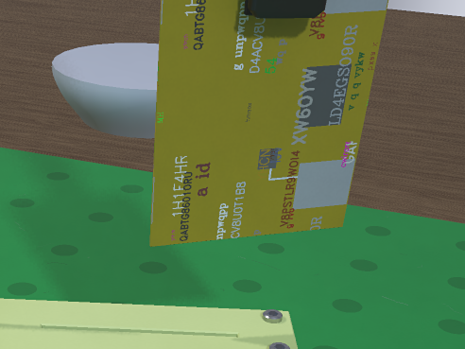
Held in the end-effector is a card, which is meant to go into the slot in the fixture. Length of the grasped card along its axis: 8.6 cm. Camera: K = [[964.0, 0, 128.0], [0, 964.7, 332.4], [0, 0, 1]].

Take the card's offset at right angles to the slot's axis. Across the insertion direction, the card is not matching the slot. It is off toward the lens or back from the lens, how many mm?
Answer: Back from the lens, 6.1 mm.

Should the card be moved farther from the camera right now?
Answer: No

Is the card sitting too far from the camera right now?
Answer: Yes

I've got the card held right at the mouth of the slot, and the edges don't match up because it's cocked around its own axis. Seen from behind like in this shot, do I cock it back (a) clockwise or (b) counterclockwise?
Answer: a

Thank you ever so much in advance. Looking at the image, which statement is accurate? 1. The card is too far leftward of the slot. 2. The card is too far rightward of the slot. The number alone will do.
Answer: 2

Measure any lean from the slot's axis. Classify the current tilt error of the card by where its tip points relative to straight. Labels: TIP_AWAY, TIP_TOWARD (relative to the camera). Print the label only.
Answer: TIP_AWAY

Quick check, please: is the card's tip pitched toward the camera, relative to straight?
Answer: No
